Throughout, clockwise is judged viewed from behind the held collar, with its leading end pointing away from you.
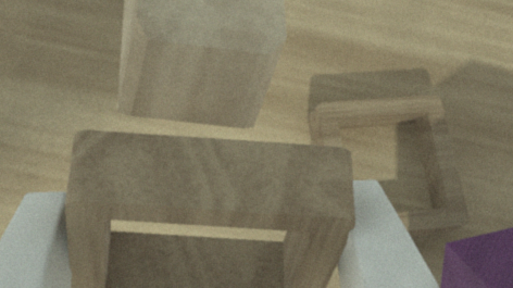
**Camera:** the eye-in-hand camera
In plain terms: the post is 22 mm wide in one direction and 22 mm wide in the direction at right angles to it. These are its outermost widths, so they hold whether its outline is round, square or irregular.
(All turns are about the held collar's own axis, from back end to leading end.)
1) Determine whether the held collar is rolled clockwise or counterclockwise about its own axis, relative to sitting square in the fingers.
clockwise
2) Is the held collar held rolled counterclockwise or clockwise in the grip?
clockwise
